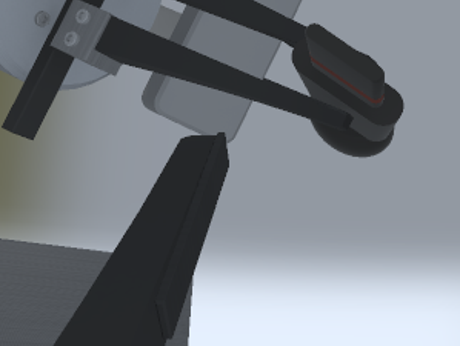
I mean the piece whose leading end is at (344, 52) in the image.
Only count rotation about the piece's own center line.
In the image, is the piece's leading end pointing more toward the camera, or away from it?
Toward
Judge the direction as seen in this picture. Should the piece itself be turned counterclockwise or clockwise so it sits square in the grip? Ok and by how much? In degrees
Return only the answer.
Counterclockwise, 10°
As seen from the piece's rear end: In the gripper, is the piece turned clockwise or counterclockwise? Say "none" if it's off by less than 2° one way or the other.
Counterclockwise
